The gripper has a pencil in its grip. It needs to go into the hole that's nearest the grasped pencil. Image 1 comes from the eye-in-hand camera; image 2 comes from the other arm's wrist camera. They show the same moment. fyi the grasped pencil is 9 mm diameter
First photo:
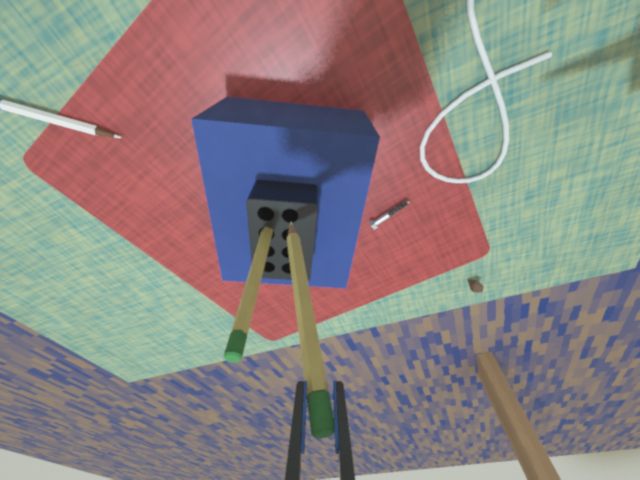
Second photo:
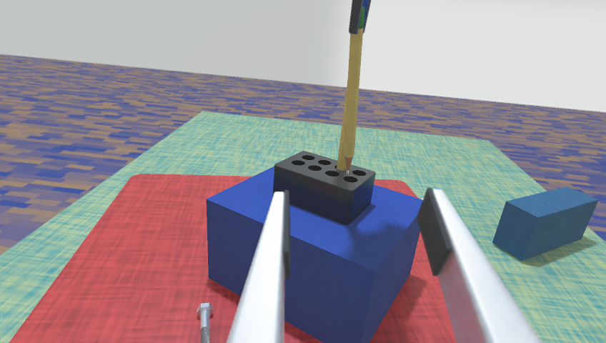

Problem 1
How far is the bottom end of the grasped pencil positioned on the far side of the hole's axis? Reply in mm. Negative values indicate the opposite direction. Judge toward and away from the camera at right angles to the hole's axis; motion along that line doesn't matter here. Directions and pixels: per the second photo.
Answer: 0.3

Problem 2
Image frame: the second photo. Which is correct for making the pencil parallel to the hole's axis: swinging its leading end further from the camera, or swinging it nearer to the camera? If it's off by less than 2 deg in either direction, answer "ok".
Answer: Nearer

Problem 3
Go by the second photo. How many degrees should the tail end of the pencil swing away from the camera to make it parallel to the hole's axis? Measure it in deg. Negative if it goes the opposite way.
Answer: 9
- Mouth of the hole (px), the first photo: [290, 215]
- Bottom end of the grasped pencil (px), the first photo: [290, 222]
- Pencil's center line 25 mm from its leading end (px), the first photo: [294, 242]
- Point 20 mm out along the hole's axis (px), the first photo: [287, 231]
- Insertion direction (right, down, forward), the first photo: [0.00, -0.61, 0.79]
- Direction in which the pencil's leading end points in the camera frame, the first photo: [-0.17, -0.61, 0.78]
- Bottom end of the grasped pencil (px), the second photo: [347, 174]
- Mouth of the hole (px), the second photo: [350, 179]
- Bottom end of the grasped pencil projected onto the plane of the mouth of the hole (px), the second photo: [347, 178]
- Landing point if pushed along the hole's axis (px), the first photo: [291, 219]

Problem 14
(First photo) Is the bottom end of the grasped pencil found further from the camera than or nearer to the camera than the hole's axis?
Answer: Further

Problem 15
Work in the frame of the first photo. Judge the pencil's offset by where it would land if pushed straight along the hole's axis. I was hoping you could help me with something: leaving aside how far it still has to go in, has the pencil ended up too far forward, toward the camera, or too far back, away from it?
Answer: back
